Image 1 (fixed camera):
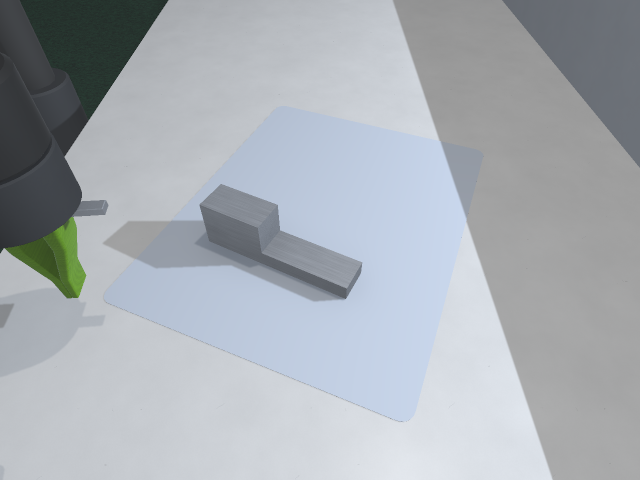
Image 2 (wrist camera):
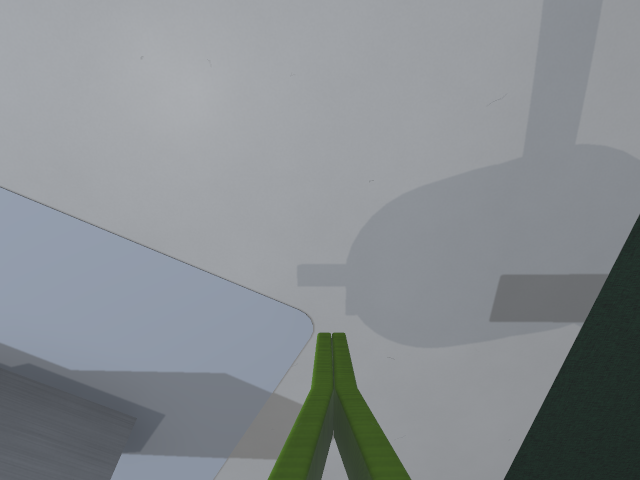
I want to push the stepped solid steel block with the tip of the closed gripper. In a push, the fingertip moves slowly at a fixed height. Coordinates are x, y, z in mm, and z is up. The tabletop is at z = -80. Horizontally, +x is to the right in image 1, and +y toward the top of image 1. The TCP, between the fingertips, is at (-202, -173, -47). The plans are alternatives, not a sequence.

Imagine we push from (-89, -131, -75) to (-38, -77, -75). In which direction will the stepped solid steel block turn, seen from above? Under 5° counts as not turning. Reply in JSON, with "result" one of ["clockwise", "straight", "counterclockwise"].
{"result": "clockwise"}

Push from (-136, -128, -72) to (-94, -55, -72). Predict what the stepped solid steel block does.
It slides, and turns clockwise by about 40° (seen from above).

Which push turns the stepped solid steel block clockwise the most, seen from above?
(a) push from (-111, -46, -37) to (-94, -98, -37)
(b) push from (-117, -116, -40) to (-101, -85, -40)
(b)

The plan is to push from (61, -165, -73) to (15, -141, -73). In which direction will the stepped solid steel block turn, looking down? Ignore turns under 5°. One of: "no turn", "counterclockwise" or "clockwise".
no turn

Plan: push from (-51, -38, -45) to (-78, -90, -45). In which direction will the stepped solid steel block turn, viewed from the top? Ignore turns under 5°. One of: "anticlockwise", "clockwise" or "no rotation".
anticlockwise

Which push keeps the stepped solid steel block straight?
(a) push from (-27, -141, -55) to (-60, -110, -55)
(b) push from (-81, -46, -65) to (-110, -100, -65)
(a)

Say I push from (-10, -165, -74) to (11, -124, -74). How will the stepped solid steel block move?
It slides, and turns counterclockwise by about 25° (seen from above).

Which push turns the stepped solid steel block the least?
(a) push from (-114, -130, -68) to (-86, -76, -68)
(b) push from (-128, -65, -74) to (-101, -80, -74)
(b)

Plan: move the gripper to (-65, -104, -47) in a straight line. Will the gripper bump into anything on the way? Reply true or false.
true

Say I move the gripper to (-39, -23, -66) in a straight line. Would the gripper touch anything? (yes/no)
yes

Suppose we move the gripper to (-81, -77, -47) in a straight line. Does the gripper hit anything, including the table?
Yes
